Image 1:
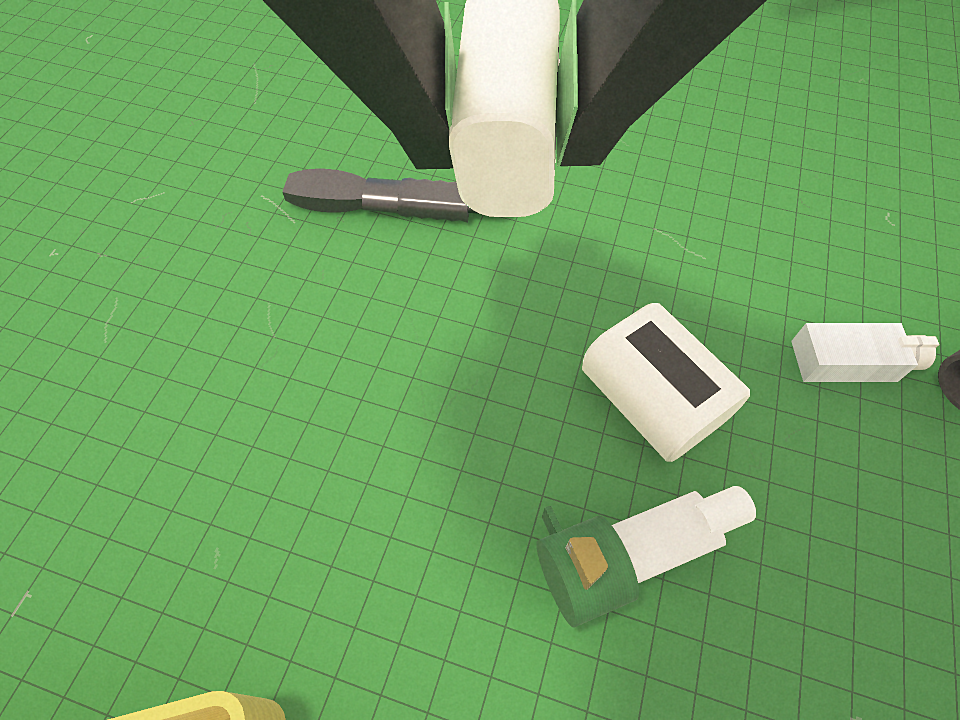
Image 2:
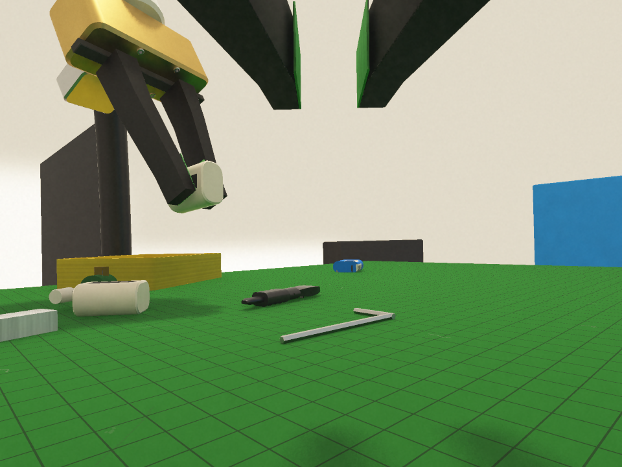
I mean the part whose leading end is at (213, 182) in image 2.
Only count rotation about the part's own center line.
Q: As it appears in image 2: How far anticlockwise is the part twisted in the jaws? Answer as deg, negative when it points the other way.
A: -5

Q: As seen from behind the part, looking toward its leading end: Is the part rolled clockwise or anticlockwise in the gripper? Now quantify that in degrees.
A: Anticlockwise, 5 degrees
